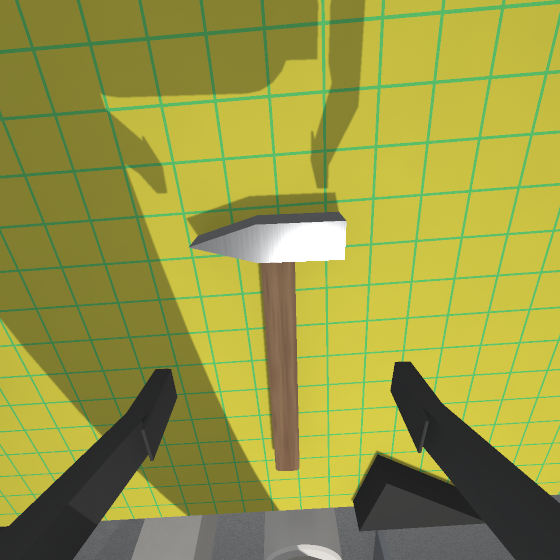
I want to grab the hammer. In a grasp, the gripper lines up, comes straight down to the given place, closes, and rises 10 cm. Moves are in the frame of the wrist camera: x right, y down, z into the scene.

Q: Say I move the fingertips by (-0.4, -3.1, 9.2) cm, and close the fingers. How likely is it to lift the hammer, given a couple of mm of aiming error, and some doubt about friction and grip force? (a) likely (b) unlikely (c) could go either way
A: c

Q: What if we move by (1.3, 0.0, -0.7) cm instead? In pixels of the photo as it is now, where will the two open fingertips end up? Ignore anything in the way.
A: (204, 389) and (435, 382)

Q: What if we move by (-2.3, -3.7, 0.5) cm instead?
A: (118, 282) and (326, 275)

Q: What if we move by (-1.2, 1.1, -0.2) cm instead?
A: (140, 414) and (361, 408)

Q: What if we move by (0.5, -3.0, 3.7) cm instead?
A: (209, 297) and (374, 292)
